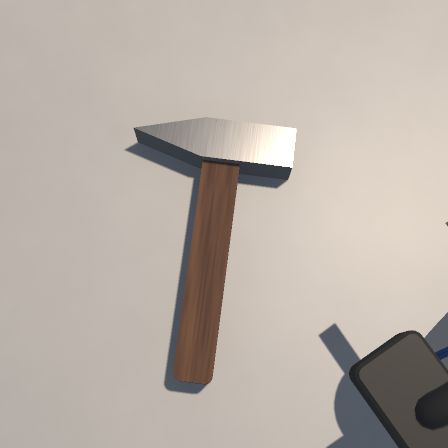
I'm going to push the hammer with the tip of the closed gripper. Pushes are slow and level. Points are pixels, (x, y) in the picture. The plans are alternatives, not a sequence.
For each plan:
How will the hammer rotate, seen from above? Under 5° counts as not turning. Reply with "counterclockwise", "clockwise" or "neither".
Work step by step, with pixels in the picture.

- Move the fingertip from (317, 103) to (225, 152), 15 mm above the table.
Center of mass: (227, 156)
Looking along the push, its line passes 3 mm right of the center of mass.
The fingertip meets that side 53° from head-on, so it slides along it, and the force ends up left of the center of mass.
That turns it clockwise.
Answer: clockwise

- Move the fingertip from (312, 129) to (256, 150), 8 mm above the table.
Center of mass: (227, 156)
Looking along the push, its line passes 1 mm left of the center of mass.
That leaves almost no lever to turn it.
Answer: neither
